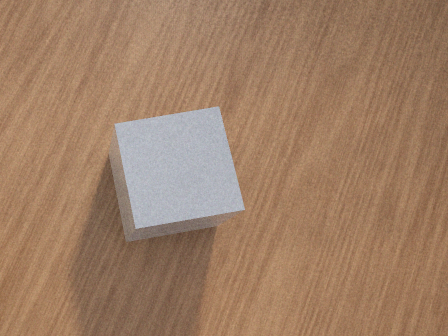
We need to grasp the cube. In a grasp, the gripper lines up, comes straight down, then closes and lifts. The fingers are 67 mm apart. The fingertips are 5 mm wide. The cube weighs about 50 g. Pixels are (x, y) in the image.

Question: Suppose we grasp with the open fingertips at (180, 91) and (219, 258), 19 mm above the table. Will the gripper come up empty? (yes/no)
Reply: no
